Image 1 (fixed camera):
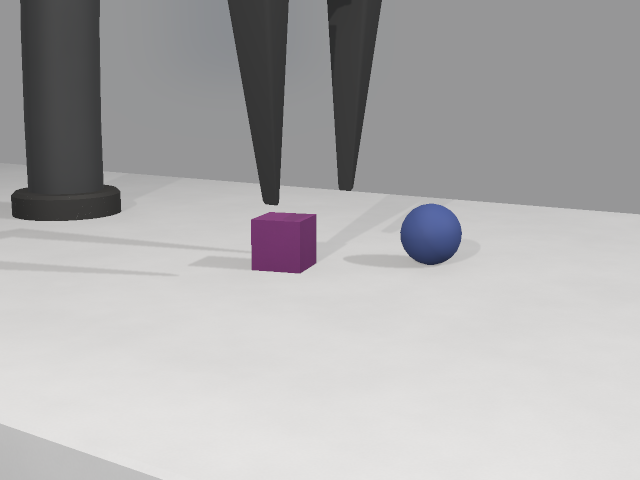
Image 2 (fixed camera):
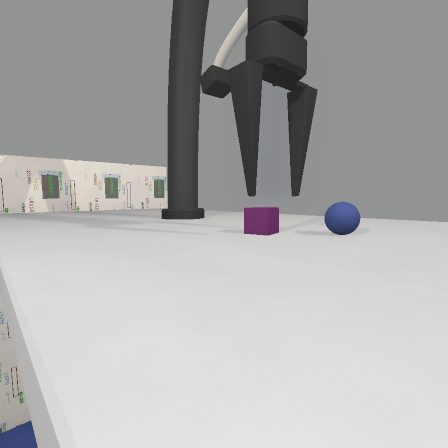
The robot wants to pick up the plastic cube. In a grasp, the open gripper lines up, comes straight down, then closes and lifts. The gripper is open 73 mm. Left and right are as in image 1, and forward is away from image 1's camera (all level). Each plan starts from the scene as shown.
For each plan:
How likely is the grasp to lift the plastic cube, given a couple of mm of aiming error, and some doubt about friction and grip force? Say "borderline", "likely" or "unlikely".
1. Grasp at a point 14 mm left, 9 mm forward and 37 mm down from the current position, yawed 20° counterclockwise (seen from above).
likely
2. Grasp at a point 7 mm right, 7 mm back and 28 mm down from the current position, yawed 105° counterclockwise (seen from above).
unlikely
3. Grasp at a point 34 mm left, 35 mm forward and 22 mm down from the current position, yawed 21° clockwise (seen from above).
unlikely
